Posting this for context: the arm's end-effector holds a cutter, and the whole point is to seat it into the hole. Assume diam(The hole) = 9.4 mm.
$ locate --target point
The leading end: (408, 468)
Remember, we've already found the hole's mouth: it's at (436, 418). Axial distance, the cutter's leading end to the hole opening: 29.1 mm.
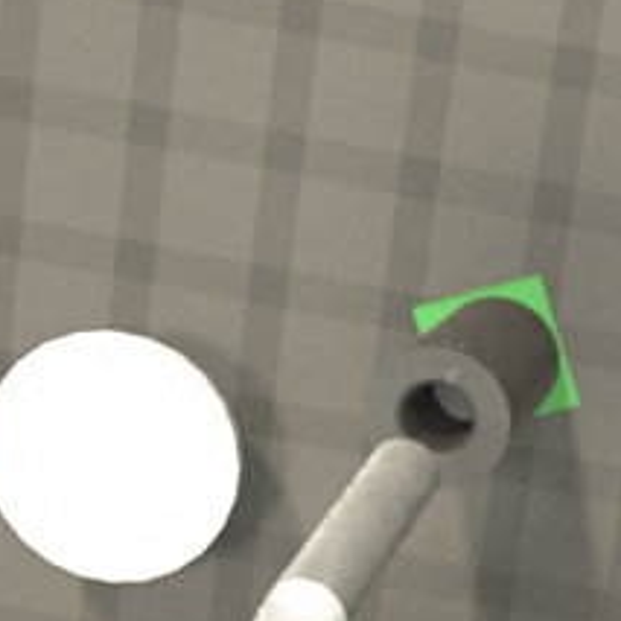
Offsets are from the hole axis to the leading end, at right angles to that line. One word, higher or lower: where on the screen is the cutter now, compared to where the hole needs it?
higher

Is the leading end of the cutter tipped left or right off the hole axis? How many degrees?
3° right

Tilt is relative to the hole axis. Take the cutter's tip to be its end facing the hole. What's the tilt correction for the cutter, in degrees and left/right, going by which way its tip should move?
3° left

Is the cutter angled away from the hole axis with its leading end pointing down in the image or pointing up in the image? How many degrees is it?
10° up

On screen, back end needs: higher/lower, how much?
Higher, 10°
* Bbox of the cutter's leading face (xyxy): [380, 442, 436, 493]
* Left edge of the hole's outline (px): (400, 419)
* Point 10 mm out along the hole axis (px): (418, 436)
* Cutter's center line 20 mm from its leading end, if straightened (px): (361, 516)
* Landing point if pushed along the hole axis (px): (462, 412)
